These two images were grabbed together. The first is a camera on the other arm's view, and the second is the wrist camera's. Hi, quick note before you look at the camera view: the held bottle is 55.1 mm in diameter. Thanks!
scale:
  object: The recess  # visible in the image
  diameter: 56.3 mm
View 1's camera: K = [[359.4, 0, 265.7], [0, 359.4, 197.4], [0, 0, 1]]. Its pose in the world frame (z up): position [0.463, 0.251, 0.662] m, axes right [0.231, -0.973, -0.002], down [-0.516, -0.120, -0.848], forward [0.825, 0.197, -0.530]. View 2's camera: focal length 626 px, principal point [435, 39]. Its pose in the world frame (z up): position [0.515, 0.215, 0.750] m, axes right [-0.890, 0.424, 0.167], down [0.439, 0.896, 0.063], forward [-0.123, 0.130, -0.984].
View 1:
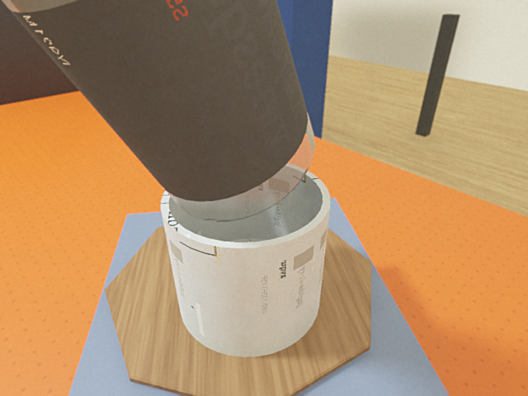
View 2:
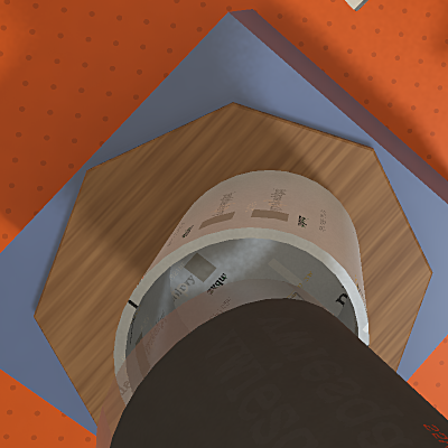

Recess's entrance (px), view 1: [246, 194]
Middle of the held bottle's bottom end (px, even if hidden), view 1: [241, 160]
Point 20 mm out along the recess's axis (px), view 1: [244, 144]
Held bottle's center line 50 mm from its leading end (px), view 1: [173, 33]
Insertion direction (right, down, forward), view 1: [0.00, 0.85, 0.53]
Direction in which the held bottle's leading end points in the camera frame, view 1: [0.30, 0.58, 0.76]
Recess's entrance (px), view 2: [245, 348]
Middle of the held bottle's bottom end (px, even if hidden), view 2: [228, 394]
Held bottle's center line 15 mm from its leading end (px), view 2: [251, 431]
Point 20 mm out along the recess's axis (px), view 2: [233, 398]
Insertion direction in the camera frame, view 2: [-0.17, -0.06, 0.98]
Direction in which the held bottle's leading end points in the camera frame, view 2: [-0.59, -0.07, 0.80]
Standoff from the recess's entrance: 11.6 mm
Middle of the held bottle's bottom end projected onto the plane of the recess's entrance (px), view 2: [235, 365]
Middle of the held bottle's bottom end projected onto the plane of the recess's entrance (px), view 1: [242, 188]

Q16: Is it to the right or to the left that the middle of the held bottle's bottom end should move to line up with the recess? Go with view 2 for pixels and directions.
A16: Right

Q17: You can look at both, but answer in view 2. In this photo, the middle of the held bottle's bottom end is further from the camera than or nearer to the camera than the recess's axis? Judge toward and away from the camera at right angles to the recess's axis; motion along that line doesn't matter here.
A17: Further

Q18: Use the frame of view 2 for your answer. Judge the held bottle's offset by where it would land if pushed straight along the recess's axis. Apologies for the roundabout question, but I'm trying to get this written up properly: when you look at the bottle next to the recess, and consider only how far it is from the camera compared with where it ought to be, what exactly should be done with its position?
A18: Move it closer to the camera

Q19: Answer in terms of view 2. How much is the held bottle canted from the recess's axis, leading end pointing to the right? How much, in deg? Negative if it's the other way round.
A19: -26

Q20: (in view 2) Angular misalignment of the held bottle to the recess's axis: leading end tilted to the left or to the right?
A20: Left

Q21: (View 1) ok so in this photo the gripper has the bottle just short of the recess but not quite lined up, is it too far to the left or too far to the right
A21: too far to the left

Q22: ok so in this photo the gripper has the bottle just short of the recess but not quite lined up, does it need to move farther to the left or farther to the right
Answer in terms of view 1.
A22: farther to the right
